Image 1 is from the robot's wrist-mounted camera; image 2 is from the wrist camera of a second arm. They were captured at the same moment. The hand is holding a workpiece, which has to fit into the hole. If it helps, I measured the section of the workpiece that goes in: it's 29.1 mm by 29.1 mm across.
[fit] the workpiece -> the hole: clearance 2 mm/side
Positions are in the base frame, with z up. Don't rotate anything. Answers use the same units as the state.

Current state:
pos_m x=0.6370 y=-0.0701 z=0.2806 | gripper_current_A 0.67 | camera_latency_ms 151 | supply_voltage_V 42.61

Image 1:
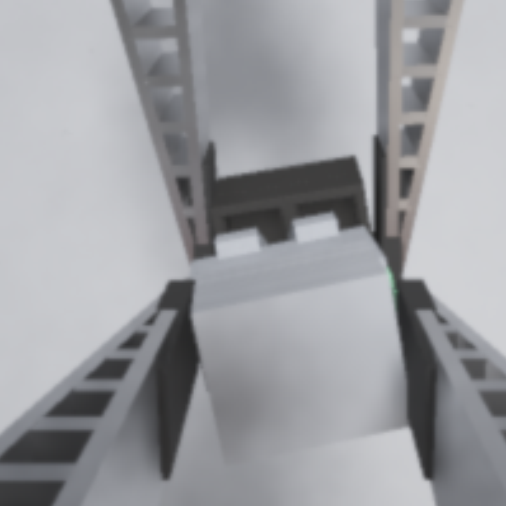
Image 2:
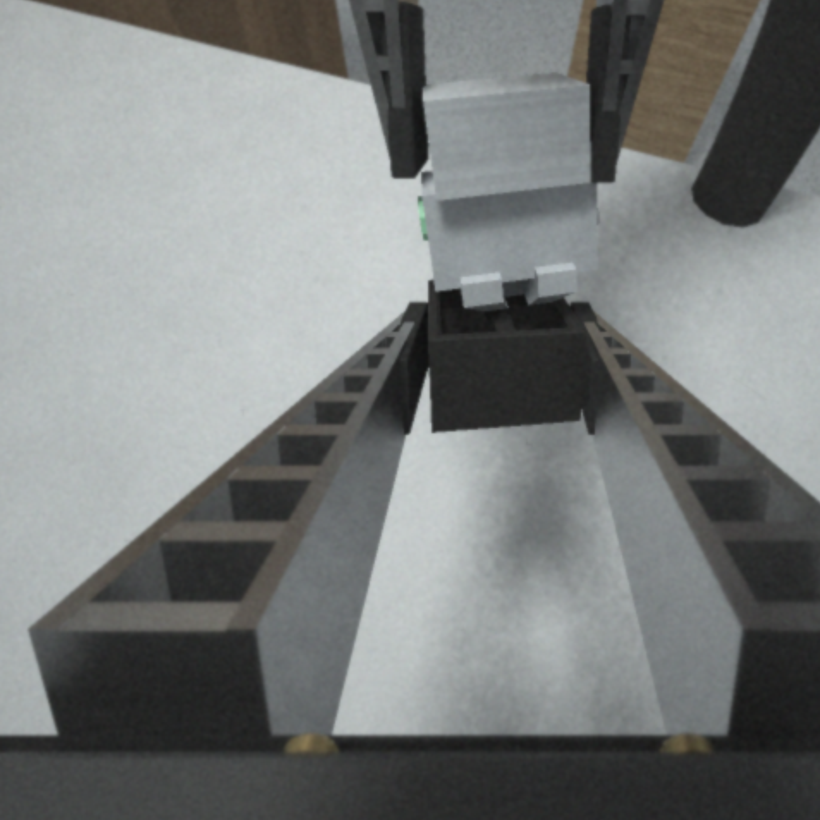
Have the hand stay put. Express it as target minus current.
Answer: x=0.0000 y=0.0000 z=0.0000
